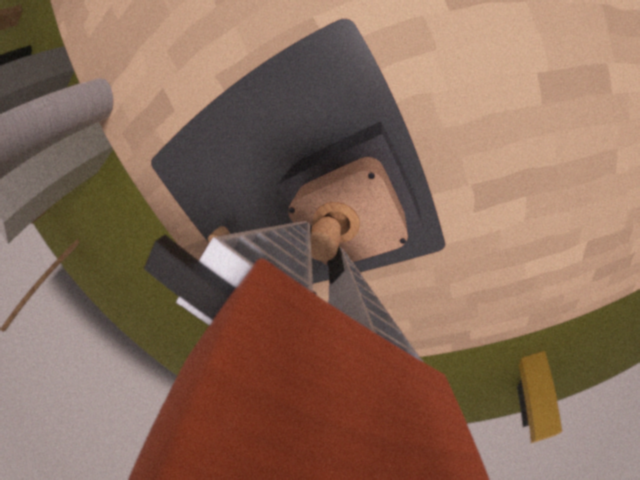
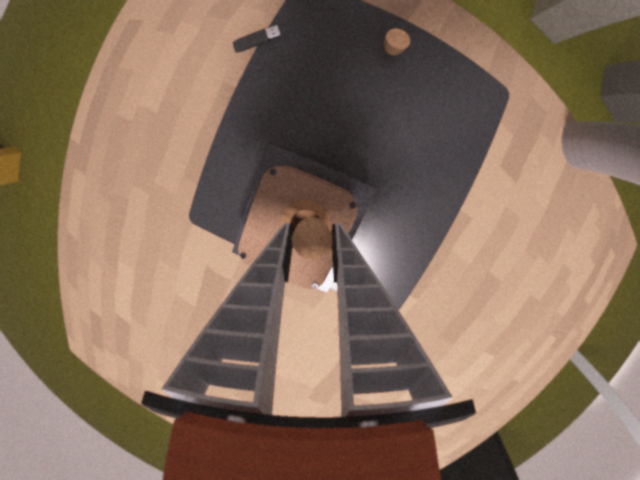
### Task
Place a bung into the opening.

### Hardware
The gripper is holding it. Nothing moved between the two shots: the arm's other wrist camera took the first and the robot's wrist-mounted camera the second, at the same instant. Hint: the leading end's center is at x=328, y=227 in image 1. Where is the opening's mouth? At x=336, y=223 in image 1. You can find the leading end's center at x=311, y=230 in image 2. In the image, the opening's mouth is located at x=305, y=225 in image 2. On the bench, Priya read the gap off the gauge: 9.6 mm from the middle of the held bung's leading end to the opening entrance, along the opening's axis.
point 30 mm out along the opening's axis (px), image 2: x=300, y=239

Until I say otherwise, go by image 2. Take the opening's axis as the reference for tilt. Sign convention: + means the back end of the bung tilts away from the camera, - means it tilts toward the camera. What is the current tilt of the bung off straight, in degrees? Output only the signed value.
-3

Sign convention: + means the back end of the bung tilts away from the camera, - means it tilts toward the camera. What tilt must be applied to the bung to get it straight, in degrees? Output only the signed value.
+3
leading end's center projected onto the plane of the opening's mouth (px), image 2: x=312, y=226

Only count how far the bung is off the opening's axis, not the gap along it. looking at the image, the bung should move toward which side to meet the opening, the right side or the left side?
the left side

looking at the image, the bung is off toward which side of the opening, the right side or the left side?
the right side
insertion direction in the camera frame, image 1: [0.20, -0.60, 0.77]

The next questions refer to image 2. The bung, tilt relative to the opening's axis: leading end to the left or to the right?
left

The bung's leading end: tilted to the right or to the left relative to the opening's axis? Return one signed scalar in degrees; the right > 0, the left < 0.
-4
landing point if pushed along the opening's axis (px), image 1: x=331, y=219
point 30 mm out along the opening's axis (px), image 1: x=328, y=250
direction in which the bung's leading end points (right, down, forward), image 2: [-0.04, -0.28, 0.96]
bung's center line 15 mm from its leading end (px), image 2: x=312, y=236
